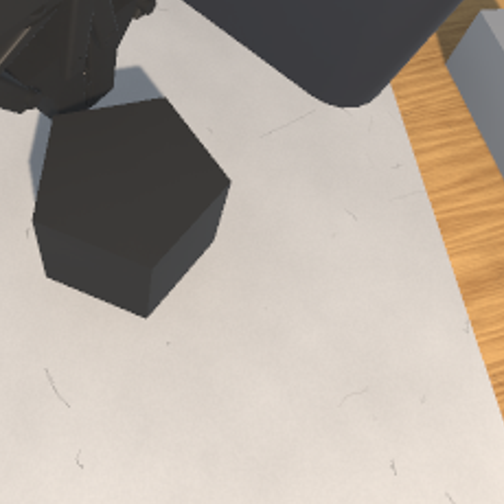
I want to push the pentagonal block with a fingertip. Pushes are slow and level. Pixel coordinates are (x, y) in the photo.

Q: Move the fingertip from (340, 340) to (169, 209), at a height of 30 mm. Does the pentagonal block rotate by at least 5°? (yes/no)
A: no
